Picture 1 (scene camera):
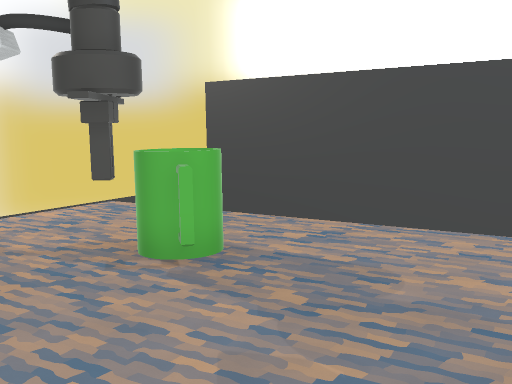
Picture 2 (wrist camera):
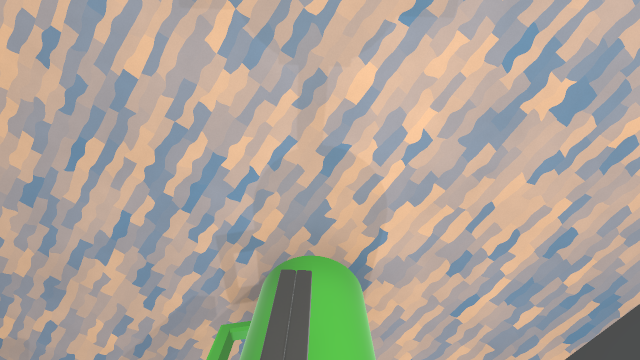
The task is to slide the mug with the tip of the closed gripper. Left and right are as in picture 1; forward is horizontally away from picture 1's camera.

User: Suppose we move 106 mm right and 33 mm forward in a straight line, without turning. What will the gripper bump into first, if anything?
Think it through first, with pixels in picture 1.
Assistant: Path of the gripper's tip: [103, 180] to [212, 175]
Height above the table: 74 mm to 74 mm
After 22 mm, a finger hits the mug at [134, 150].
Answer: The mug
